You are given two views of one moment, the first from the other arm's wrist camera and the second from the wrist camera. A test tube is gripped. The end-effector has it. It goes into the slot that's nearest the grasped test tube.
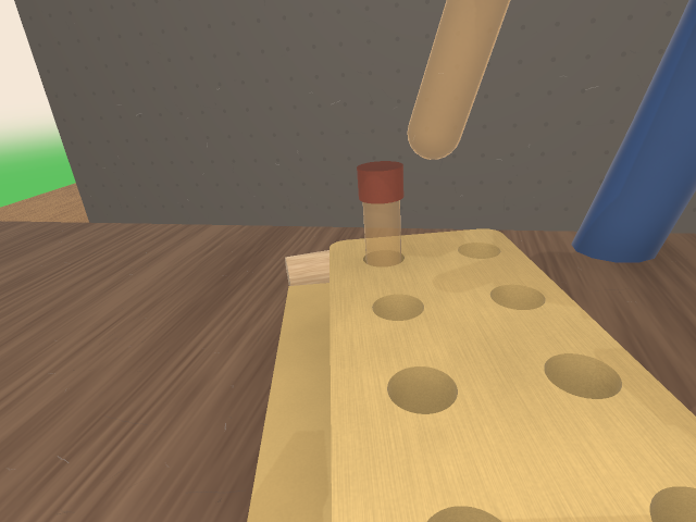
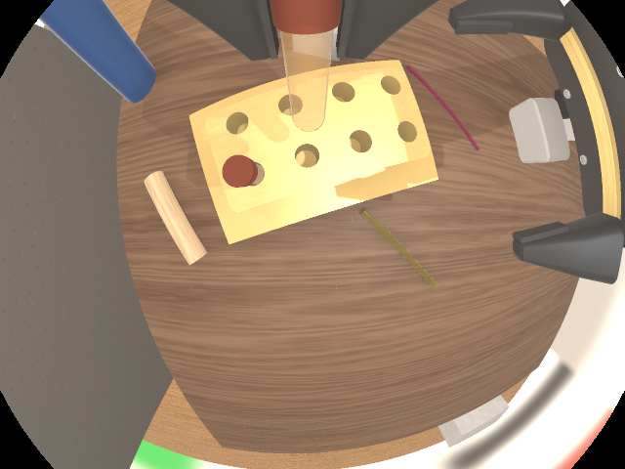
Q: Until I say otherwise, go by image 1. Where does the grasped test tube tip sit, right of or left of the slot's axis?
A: right
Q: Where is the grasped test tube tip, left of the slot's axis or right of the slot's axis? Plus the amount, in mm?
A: 9.2 mm right
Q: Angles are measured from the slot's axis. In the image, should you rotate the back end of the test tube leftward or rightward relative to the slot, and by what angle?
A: Leftward, 18°
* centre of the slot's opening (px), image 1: [398, 306]
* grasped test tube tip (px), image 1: [425, 157]
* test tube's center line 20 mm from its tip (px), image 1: [449, 85]
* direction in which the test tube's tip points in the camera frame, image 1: [-0.25, 0.87, 0.43]
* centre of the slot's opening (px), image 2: [307, 155]
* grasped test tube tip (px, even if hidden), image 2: [308, 124]
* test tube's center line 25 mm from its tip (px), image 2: [308, 91]
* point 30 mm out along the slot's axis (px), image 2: [308, 149]
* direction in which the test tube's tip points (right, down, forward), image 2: [0.00, 0.08, 1.00]
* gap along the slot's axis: 50.2 mm
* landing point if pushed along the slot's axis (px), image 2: [305, 143]
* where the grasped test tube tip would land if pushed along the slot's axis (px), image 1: [425, 307]
